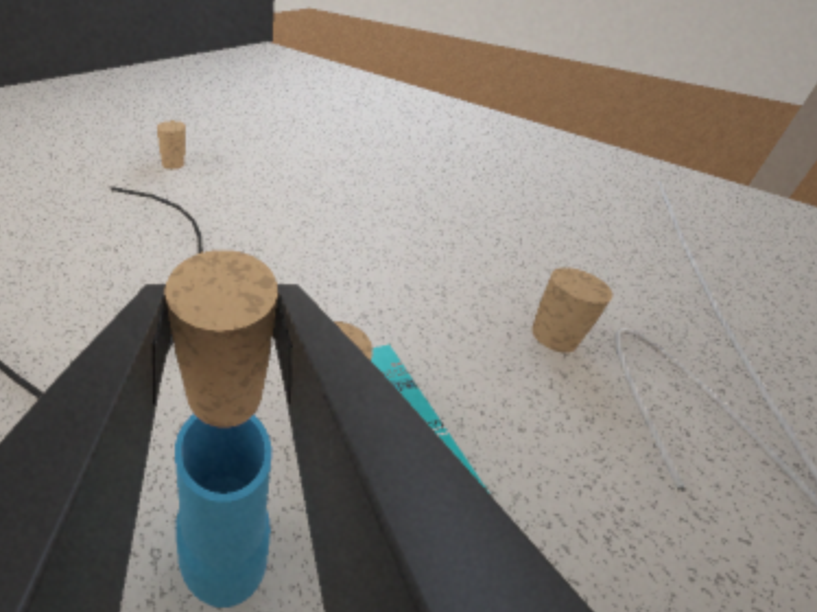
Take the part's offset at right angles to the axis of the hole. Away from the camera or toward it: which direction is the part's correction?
Toward the camera.
